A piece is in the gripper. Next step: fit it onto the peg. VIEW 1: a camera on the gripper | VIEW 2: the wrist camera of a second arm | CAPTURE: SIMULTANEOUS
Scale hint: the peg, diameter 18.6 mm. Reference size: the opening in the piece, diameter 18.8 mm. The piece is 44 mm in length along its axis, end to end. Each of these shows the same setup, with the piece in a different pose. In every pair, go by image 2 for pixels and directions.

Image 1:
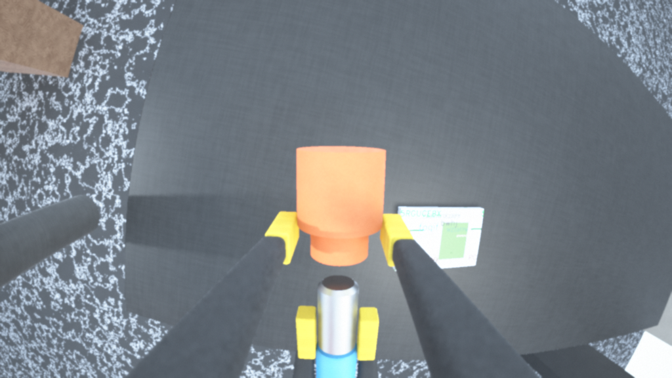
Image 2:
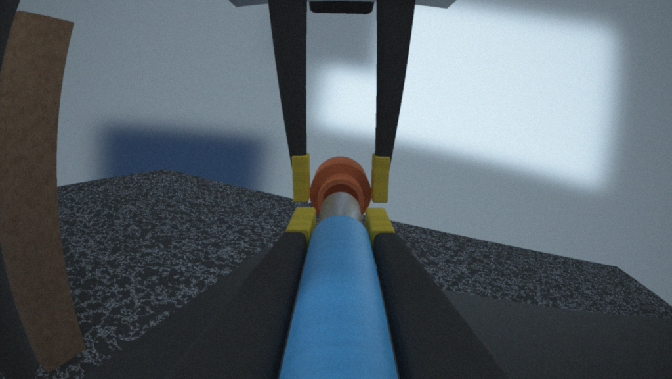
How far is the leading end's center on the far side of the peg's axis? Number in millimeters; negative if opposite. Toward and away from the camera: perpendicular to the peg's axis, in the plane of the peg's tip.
0.0
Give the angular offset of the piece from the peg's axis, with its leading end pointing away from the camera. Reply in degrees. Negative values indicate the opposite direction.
0
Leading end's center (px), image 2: (340, 201)
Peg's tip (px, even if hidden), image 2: (340, 210)

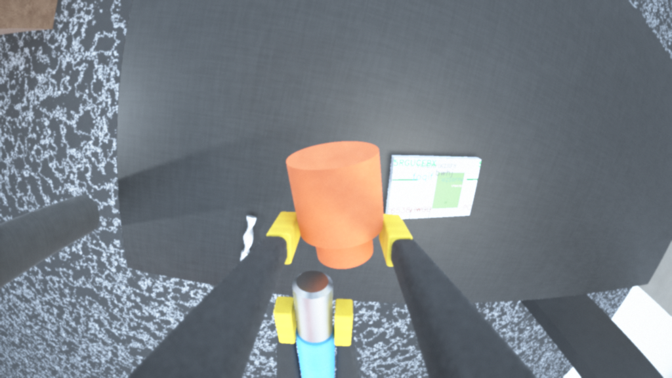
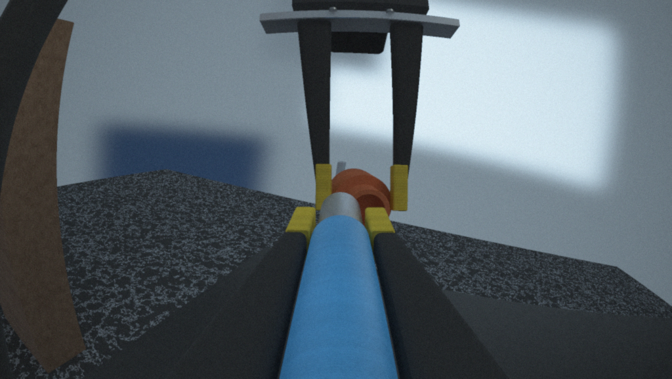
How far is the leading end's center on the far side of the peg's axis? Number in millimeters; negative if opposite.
+7.3
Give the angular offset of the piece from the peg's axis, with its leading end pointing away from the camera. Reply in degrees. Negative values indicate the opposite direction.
-2
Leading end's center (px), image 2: (367, 211)
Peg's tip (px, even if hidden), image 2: (340, 210)

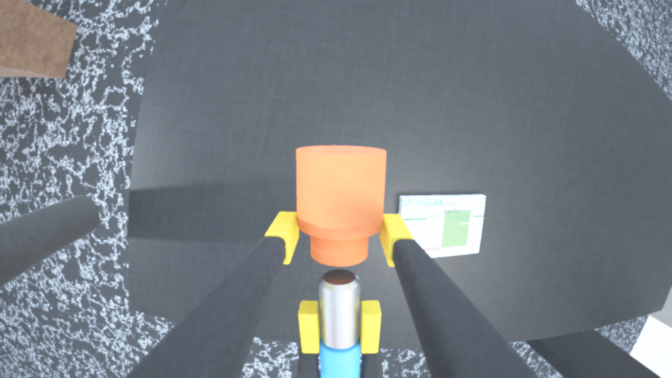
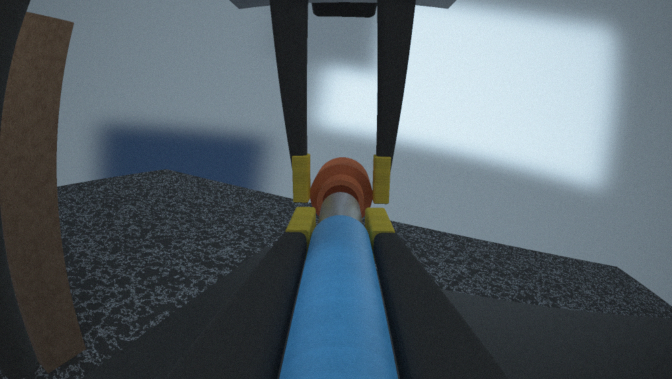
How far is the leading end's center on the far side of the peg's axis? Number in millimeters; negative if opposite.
-0.1
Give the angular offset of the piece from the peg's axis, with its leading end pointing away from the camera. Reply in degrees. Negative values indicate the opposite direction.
-1
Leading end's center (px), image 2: (340, 202)
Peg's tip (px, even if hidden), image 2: (340, 210)

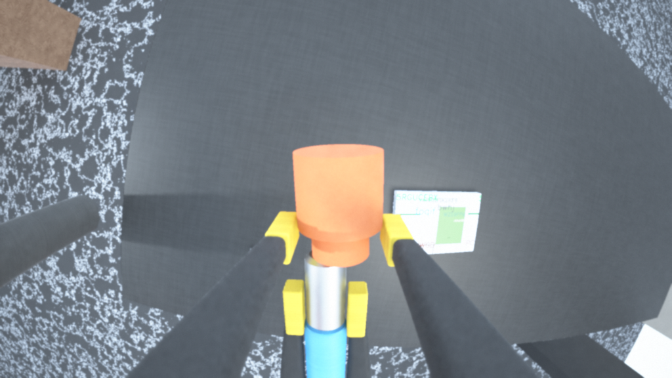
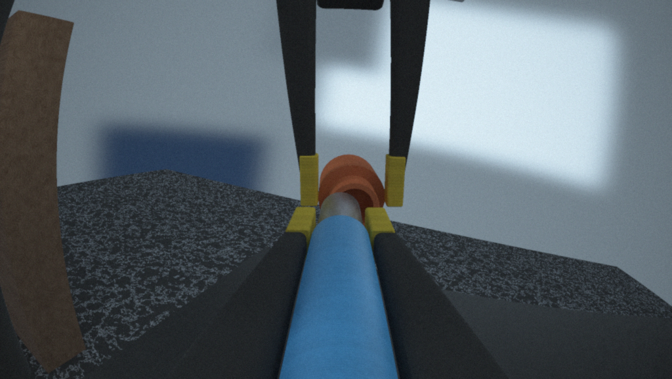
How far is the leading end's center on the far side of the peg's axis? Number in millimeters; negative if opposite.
-0.6
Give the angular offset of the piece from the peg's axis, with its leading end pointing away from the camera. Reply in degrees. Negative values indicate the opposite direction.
+3
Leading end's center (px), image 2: (354, 207)
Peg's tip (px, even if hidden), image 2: (340, 210)

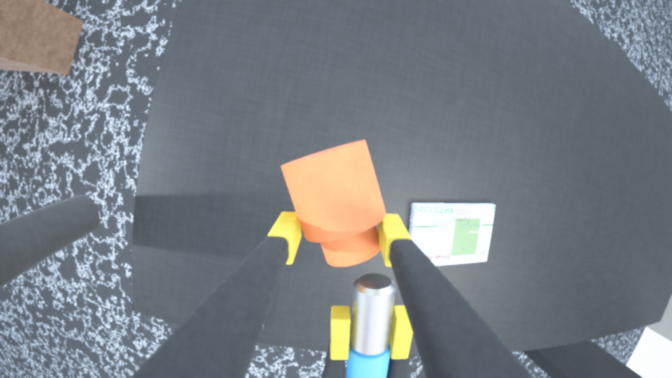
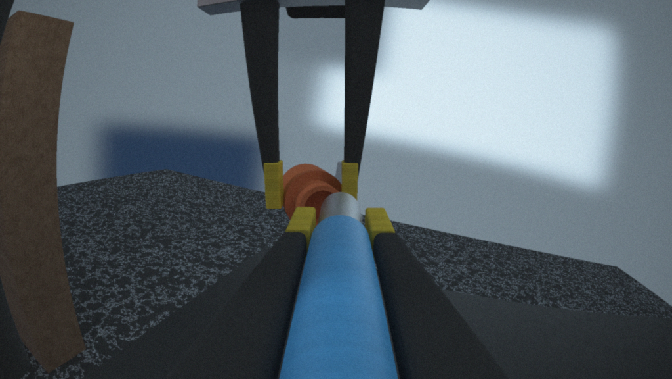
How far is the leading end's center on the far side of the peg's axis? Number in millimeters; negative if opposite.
+4.0
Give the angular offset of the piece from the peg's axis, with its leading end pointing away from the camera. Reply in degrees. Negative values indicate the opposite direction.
-4
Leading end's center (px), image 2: (322, 208)
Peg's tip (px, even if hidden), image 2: (340, 210)
